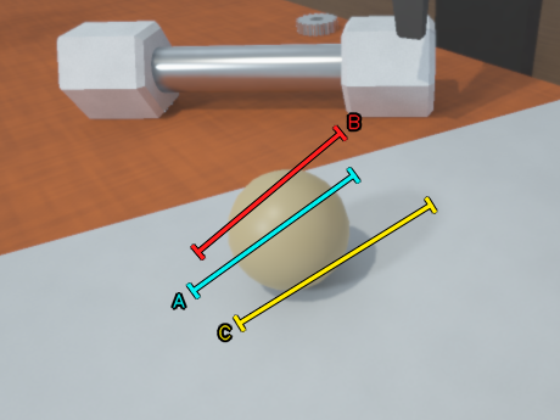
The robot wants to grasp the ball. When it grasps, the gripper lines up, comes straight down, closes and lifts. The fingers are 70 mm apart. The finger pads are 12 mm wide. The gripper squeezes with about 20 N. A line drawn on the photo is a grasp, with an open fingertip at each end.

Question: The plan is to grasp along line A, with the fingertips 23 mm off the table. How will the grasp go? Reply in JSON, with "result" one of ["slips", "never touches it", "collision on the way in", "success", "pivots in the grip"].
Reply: {"result": "success"}
